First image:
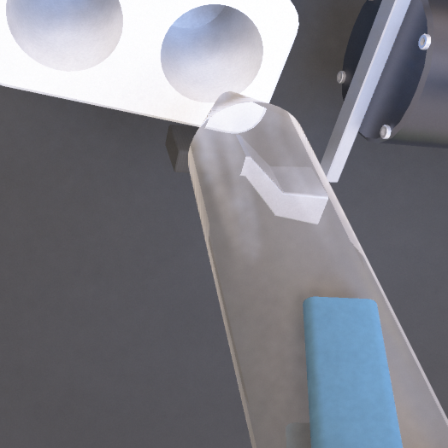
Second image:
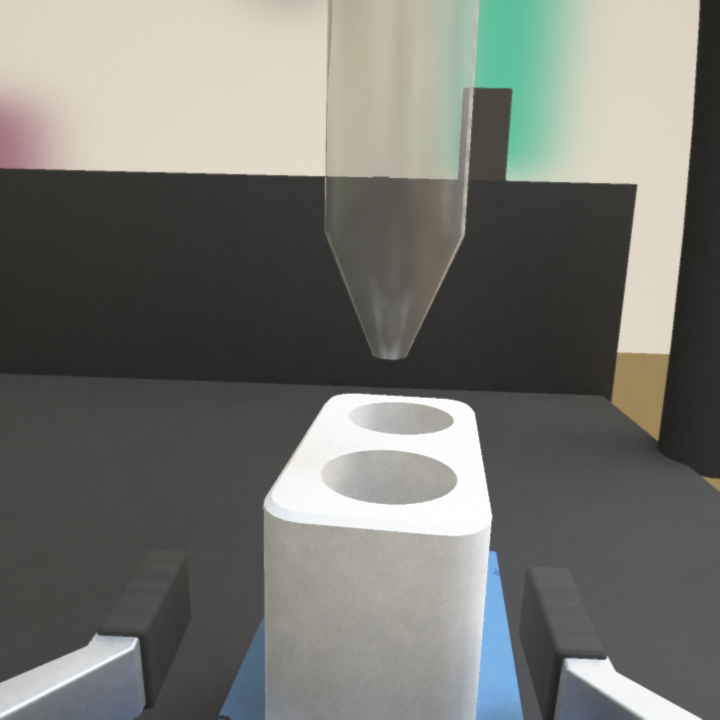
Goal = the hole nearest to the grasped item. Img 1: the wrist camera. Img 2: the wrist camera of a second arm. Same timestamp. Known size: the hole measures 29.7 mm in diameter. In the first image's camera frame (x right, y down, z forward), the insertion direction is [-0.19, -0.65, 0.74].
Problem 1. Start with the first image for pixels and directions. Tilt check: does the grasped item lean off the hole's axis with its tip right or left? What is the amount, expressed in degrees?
0°
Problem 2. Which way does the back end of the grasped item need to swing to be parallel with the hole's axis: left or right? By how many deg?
0°
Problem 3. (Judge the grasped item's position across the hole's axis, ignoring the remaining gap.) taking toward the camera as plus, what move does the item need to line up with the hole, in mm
+0.9 mm
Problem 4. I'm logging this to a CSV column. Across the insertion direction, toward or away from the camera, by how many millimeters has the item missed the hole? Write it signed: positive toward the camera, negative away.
-0.9
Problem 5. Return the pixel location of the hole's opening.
(212, 56)
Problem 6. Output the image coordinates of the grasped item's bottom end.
(229, 103)
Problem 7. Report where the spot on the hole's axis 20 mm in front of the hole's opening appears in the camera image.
(224, 88)
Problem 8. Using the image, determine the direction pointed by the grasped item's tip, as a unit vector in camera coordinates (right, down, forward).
[-0.19, -0.65, 0.74]
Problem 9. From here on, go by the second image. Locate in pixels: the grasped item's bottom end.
(389, 355)
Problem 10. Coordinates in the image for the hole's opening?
(388, 474)
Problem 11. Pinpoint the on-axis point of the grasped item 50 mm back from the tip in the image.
(399, 97)
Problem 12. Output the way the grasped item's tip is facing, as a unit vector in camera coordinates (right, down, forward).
[-0.03, 0.97, 0.23]
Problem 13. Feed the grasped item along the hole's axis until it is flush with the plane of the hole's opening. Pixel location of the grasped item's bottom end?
(385, 475)
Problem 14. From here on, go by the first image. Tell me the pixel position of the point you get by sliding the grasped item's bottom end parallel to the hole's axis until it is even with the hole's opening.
(213, 58)
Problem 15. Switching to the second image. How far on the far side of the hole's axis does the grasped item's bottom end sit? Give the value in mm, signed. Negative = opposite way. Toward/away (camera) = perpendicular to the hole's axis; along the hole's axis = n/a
-0.4
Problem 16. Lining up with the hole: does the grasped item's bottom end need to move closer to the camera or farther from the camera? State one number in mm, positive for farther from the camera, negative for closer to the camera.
0.4
